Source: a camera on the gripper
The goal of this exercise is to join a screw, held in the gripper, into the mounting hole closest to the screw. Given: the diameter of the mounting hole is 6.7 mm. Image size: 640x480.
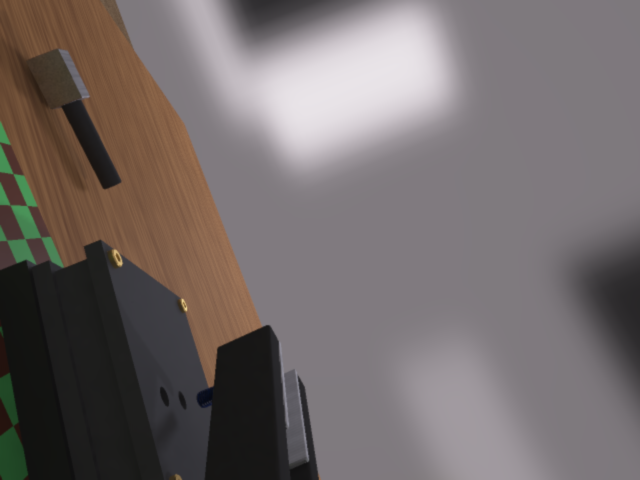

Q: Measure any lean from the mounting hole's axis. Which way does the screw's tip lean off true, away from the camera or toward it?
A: Away
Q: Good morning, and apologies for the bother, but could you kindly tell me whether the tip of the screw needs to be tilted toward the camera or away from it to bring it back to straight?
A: Toward
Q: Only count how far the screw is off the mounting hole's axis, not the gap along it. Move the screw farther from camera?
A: Yes
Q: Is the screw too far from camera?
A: No
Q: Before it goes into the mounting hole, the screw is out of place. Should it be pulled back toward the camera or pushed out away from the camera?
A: Pushed out
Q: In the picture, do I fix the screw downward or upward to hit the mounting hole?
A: Fix it upward in the picture.
